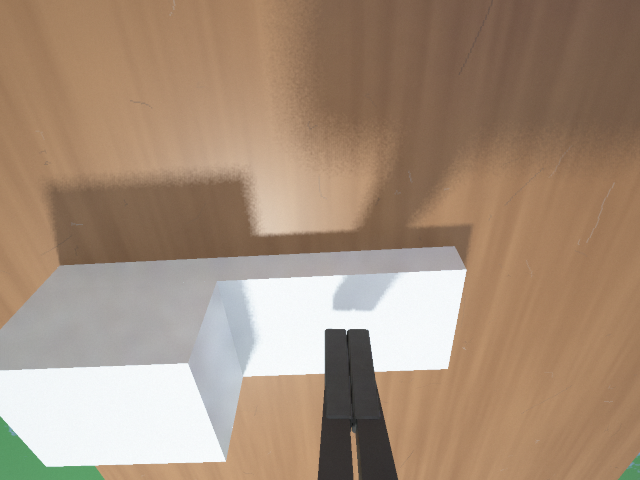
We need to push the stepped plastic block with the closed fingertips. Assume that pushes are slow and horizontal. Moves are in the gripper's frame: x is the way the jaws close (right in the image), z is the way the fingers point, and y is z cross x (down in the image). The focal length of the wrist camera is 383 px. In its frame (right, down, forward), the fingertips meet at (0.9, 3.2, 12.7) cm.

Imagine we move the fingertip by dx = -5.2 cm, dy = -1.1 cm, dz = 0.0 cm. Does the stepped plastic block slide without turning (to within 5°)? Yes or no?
No

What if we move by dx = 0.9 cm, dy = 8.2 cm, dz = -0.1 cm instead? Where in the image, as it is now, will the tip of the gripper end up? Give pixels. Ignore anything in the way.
(357, 463)

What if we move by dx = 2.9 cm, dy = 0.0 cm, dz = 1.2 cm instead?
(425, 312)

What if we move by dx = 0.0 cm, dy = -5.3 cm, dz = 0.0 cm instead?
(357, 191)

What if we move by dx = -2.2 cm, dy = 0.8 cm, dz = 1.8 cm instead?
(285, 313)

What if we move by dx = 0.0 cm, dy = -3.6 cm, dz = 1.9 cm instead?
(349, 213)
